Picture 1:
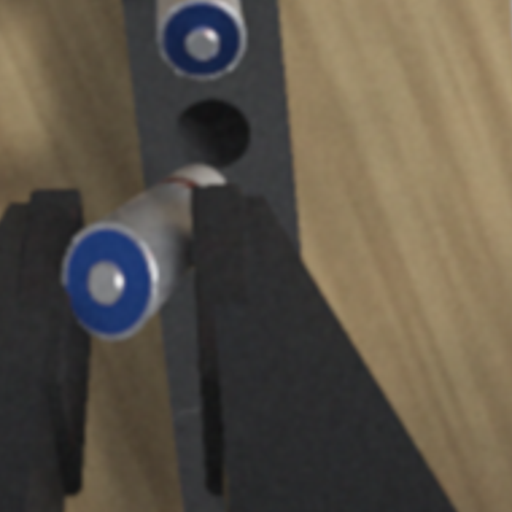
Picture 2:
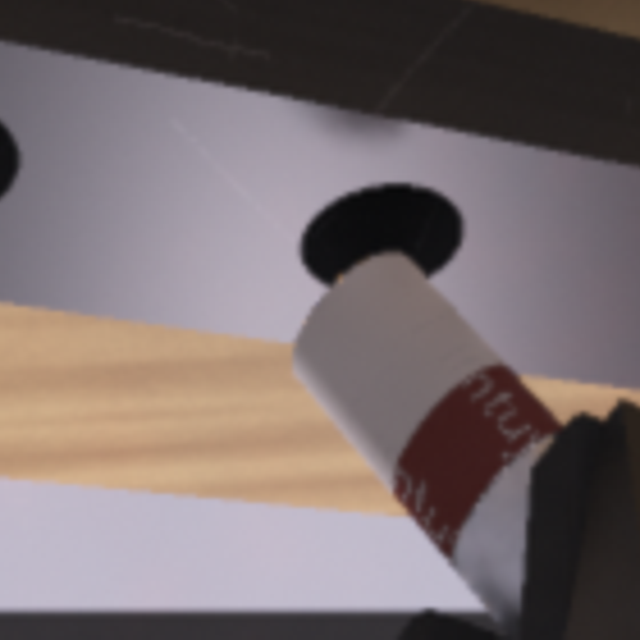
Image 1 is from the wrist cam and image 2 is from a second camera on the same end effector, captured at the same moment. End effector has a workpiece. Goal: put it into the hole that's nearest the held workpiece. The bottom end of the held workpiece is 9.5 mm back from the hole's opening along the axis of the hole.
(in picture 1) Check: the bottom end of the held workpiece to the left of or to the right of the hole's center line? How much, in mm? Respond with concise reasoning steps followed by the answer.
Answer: Tip at [198, 202], hole at [212, 134]
Gap along the axis ≈ 9.5 mm
Pushed straight in, it lands at [196, 161]
Its miss has a component of 18.6 px to the left
Scale that way ≈ 6.03 px/mm
Offset = 18.6 / 6.03 = 3.1 mm
Answer: 3.1 mm left
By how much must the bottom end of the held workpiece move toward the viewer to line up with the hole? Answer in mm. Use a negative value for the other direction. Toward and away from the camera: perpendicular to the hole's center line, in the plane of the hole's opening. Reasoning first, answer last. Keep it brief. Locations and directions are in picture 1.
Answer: Picture 1: tip at [198, 202], hole at [212, 134]
Picture 2: tip at [350, 313], hole at [382, 240]
Let g be the gap along the axis, d the offset away from picture 1's camera, and s the offset to the right in picture 1
s ≈ -3.1 mm
In picture 1 it looks 9.3 mm out along the axis: 0.58 g + 0.82 d + 0.01 s = 9.3
In picture 2 it looks 4.4 mm out along the axis: 0.79 g - 0.29 d + 0.54 s = 4.4
Solving: g = 9.4 mm, d = 4.7 mm
Answer: +4.7
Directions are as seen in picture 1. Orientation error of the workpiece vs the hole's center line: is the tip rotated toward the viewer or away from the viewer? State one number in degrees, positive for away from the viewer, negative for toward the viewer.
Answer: +30
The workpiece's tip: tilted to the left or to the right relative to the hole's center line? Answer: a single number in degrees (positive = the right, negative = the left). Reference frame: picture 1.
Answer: +13
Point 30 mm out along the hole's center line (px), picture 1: [227, 285]
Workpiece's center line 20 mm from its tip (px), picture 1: [165, 231]
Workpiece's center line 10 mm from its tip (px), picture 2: [439, 415]
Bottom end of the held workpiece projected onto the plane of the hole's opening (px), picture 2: [343, 202]
